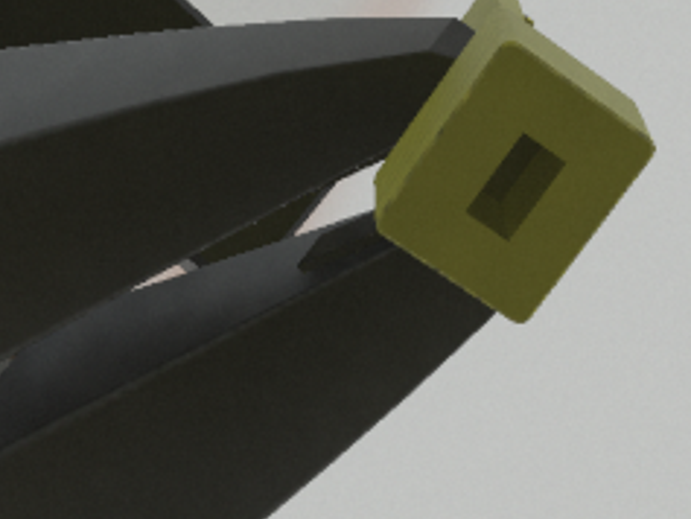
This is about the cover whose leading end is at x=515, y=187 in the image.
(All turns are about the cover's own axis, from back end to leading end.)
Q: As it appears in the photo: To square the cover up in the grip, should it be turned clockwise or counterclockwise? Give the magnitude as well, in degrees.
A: clockwise, 16.6°

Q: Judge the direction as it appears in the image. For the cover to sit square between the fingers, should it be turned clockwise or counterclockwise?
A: clockwise

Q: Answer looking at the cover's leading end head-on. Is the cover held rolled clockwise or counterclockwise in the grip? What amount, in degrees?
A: counterclockwise, 16.6°

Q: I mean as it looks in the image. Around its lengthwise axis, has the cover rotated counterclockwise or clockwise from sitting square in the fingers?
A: counterclockwise
